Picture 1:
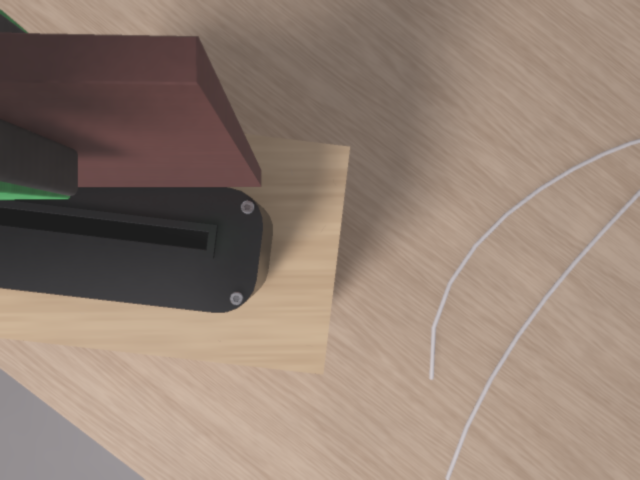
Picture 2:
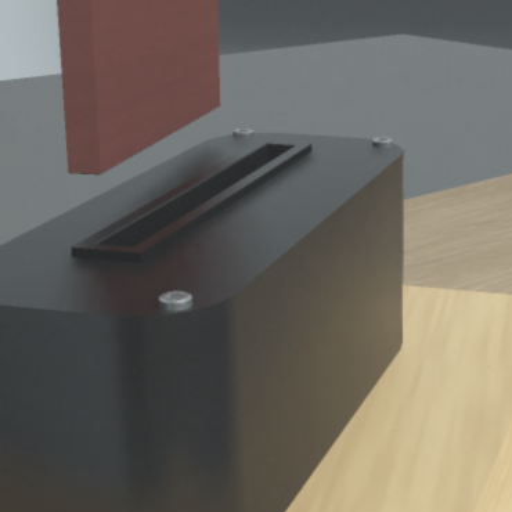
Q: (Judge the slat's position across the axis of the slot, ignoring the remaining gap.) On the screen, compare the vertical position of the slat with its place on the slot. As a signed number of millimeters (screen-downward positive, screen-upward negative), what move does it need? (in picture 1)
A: +17.9 mm

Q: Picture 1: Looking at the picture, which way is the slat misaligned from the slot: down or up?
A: Up

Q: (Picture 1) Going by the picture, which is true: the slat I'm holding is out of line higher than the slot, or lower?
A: higher

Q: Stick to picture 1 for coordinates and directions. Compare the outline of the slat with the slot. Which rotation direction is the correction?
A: Clockwise

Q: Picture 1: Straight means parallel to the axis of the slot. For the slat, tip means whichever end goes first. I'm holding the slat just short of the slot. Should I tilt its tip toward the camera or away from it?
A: Toward the camera.

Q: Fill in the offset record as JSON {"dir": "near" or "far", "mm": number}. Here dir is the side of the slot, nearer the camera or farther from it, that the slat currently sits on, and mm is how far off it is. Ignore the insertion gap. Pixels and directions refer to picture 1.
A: {"dir": "near", "mm": 13.6}

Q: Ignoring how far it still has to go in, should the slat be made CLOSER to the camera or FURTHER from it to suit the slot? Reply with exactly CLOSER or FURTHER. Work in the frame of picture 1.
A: FURTHER
